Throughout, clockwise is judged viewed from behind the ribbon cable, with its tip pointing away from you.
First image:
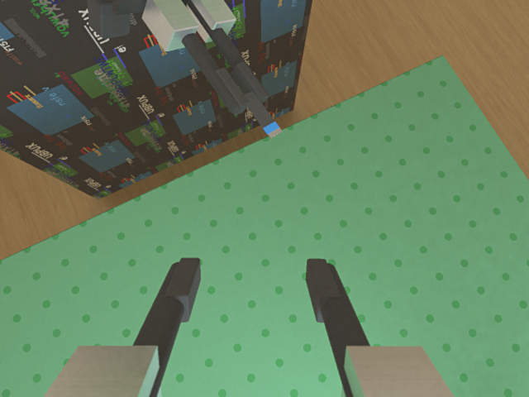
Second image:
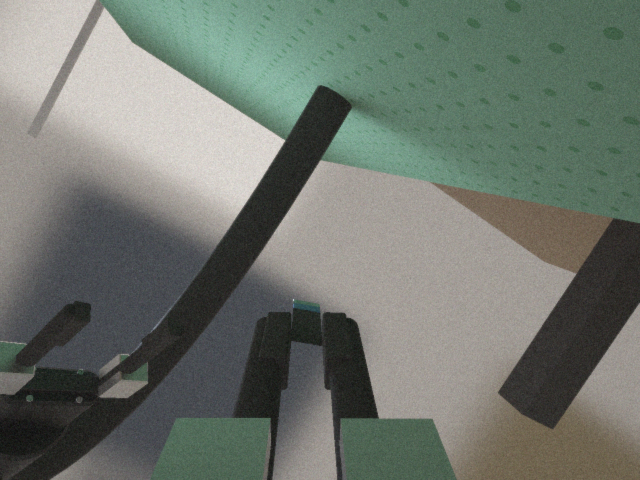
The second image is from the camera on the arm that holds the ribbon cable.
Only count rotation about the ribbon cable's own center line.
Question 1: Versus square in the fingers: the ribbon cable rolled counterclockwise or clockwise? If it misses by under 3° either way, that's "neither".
Clockwise
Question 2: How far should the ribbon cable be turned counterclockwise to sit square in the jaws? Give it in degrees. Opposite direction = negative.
11
